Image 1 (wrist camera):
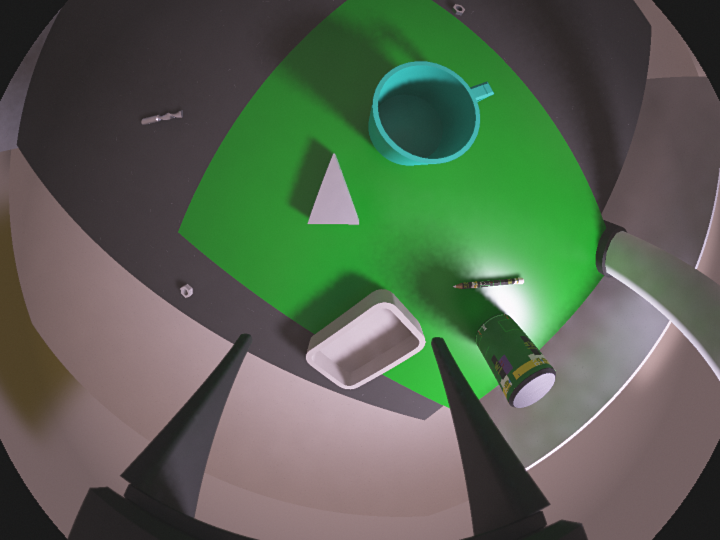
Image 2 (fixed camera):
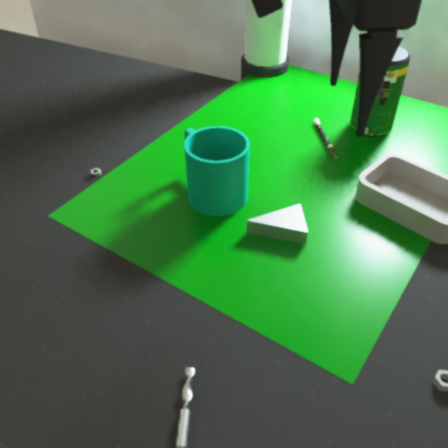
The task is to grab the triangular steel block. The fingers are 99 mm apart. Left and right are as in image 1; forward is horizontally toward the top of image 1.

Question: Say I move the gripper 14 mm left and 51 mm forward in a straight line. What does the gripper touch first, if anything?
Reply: Nothing
